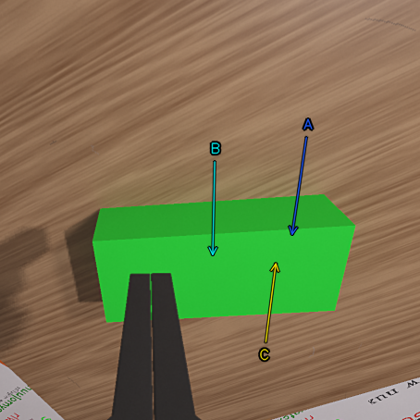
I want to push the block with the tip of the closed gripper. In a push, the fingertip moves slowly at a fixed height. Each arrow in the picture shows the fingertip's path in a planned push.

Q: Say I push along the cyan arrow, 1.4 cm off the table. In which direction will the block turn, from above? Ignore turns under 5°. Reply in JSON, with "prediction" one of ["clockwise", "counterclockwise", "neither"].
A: {"prediction": "neither"}

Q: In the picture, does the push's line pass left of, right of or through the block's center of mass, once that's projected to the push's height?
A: Through it
